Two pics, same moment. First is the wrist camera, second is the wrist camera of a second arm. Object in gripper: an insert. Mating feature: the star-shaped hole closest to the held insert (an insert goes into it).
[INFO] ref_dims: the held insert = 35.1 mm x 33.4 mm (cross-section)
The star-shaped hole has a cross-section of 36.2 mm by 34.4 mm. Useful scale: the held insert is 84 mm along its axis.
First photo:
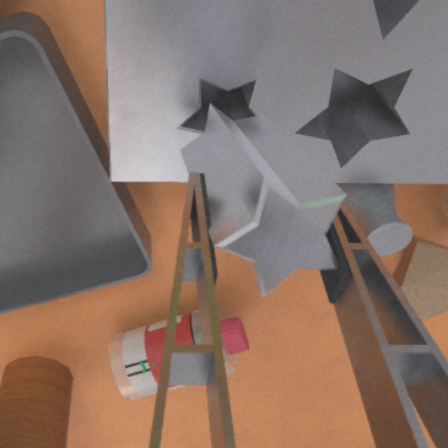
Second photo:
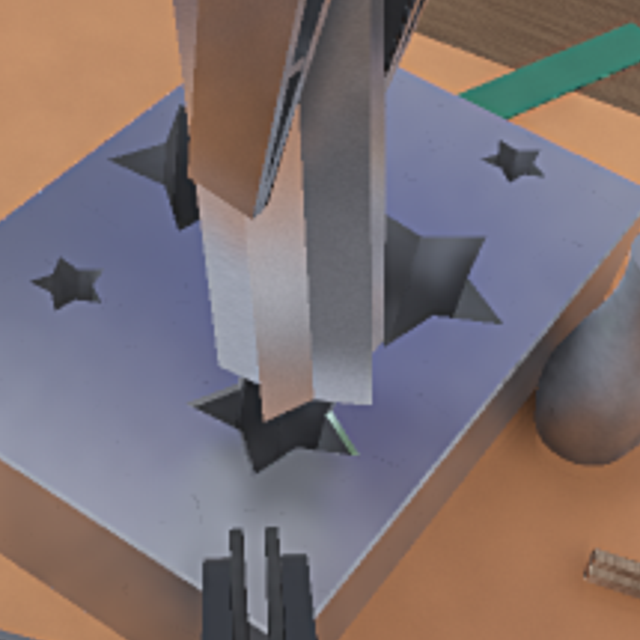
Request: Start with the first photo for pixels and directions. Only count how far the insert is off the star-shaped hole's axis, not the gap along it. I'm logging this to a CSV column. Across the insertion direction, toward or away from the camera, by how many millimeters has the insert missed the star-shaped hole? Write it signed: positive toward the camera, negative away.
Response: -4
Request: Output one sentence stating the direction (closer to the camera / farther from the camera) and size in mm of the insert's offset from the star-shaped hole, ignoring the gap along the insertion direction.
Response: The insert is 4 mm farther from the camera.
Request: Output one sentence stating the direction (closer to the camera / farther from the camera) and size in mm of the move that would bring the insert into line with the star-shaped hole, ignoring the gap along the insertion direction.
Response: Move it 4 mm closer to the camera.
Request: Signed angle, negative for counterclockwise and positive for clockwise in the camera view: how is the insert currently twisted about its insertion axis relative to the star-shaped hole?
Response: 12°
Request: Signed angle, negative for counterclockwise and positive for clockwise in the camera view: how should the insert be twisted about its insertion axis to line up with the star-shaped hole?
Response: -12°
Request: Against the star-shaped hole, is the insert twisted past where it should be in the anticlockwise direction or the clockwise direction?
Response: clockwise
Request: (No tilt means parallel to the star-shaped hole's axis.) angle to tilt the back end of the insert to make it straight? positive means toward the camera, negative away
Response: -14°
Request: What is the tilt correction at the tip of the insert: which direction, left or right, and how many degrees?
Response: Right, 6°
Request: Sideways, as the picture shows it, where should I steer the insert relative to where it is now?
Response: Further right
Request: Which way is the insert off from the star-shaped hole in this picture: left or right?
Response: left
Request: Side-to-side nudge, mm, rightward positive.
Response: 3 mm
